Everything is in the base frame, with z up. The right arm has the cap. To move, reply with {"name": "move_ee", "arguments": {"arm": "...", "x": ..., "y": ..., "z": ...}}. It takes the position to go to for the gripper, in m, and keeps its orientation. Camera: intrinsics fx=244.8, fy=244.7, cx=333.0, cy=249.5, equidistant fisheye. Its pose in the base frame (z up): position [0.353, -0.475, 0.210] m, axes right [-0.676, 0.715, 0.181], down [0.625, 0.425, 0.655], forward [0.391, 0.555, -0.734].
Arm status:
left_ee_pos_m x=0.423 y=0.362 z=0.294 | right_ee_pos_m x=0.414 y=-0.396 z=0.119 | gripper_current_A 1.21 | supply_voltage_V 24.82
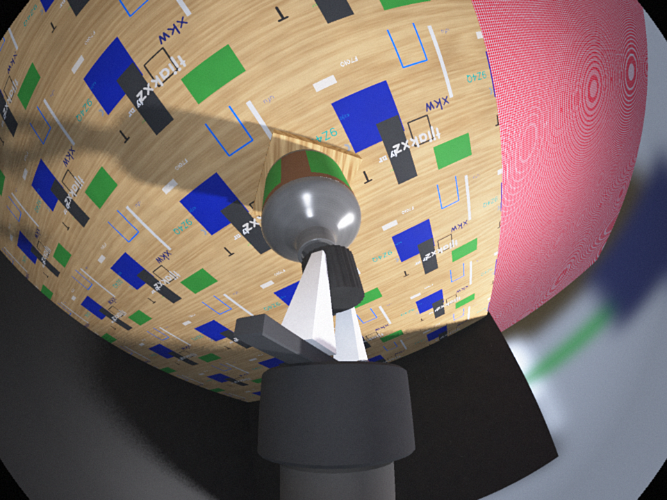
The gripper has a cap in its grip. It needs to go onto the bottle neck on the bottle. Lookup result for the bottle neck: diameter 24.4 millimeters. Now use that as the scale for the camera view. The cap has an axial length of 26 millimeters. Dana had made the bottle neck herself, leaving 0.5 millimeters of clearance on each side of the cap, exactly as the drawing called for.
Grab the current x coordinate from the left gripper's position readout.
0.423 m
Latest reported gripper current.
1.21 A
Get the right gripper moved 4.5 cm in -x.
{"name": "move_ee", "arguments": {"arm": "right", "x": 0.369, "y": -0.396, "z": 0.119}}
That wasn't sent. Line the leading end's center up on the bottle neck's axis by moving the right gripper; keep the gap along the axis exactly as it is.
{"name": "move_ee", "arguments": {"arm": "right", "x": 0.418, "y": -0.398, "z": 0.119}}
